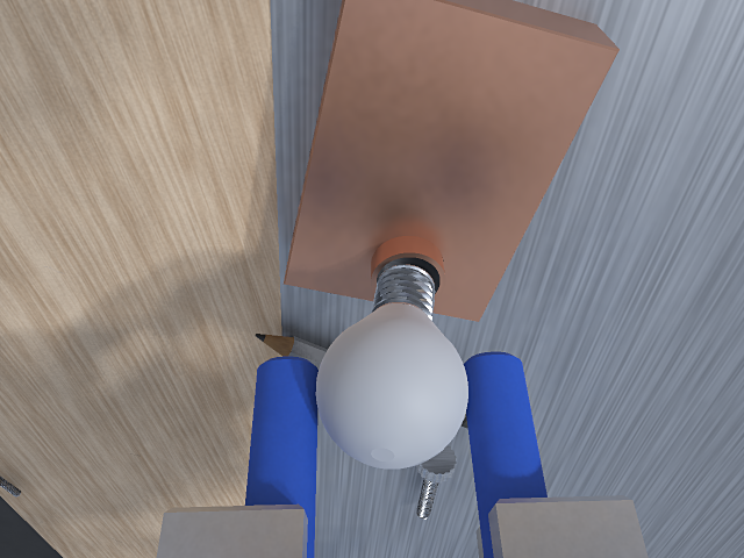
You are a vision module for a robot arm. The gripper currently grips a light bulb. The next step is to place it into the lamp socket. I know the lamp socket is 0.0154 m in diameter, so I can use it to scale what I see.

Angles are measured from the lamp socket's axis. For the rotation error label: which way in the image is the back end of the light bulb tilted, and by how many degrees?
Left, 8°
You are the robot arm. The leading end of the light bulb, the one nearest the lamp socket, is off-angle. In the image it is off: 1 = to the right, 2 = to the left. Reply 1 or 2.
1
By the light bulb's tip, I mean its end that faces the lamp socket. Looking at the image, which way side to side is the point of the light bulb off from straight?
Right
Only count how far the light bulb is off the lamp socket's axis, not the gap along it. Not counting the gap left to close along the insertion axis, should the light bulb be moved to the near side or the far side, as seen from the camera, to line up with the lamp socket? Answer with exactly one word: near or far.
far
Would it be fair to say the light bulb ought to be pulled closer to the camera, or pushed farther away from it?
pushed
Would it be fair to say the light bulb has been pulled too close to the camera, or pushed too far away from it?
pulled
